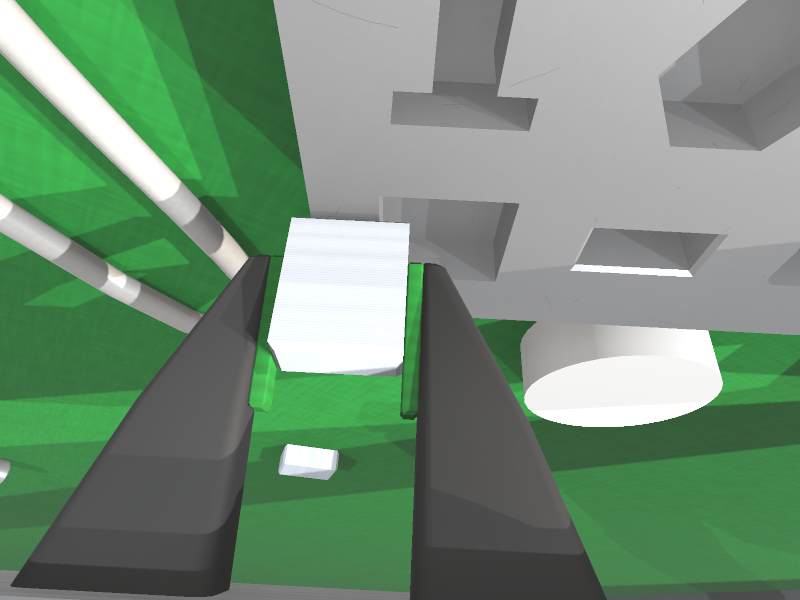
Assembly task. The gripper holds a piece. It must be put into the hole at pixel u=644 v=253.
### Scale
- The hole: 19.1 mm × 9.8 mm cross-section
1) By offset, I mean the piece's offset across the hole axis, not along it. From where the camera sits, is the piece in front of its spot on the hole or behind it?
in front
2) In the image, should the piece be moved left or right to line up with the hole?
Right
